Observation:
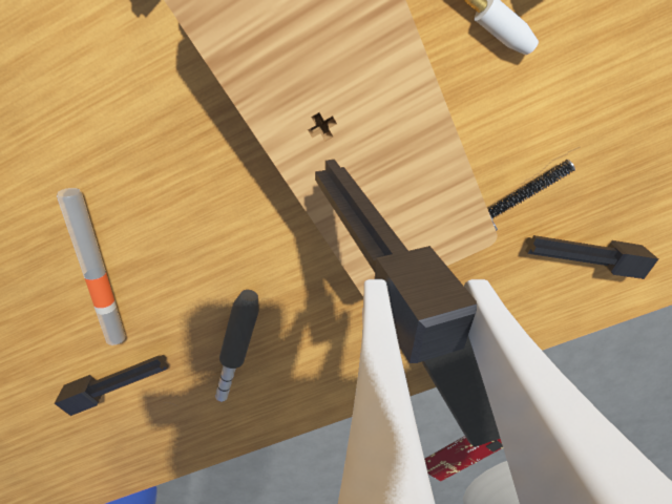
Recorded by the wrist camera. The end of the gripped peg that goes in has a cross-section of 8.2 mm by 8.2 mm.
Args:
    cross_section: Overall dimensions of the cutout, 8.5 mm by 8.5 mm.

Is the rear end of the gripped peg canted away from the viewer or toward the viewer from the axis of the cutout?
Away
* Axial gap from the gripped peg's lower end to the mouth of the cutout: 18 mm
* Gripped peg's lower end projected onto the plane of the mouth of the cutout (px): (325, 148)
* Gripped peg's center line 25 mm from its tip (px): (366, 226)
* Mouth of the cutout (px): (322, 127)
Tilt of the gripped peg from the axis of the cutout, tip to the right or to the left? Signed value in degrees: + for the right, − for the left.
-15
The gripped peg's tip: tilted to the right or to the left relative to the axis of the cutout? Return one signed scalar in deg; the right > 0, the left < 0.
-15
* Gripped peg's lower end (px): (329, 173)
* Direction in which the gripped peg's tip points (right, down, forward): [-0.35, -0.61, 0.71]
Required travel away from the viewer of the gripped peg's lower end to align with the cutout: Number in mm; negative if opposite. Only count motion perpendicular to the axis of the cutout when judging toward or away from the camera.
-7
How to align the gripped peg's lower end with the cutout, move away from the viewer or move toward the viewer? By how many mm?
7 mm toward
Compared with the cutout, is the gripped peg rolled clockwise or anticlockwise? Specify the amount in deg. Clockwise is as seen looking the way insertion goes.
28° clockwise
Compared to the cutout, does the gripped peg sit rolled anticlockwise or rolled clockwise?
Clockwise
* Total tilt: 17°
